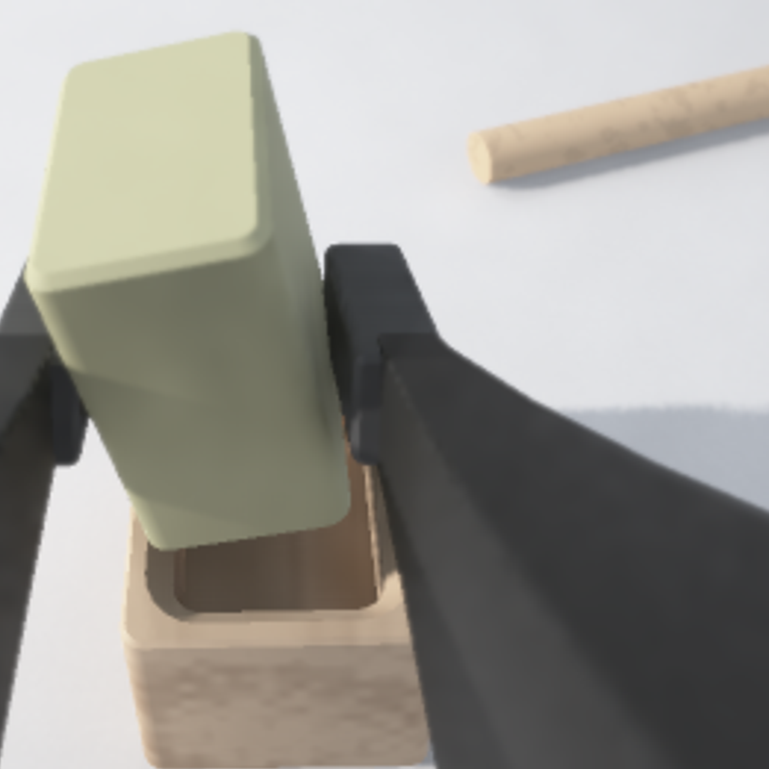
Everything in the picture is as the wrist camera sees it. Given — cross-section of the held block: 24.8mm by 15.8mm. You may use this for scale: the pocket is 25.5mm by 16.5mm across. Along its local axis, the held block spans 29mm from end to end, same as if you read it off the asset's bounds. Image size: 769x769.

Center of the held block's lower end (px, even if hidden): [246, 410]
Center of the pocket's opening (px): [274, 455]
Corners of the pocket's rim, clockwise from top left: [183, 344], [359, 339], [388, 594], [169, 598]
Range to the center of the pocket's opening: 10.1 cm
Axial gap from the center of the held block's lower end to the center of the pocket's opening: 3.9 mm
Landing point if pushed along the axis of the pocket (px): [248, 441]
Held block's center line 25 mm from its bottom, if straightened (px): [231, 178]
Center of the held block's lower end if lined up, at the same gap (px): [273, 425]

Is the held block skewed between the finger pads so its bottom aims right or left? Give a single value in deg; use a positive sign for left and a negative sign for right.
-14

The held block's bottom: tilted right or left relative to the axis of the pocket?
Right

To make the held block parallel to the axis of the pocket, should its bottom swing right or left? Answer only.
Left

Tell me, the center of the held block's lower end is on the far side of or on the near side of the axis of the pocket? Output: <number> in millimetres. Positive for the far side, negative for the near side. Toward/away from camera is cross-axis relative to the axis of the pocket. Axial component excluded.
1.6

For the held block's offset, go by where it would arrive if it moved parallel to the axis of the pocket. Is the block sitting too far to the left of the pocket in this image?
Yes

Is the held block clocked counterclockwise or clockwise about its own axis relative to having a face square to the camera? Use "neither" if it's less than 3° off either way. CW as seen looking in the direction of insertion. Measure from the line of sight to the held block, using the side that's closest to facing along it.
Clockwise
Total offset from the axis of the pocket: 2.7 mm
